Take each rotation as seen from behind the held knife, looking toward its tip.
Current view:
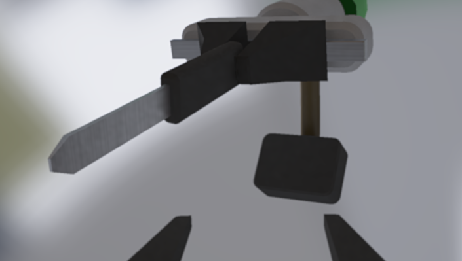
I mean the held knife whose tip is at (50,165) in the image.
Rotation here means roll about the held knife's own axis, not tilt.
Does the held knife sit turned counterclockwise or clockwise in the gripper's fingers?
counterclockwise
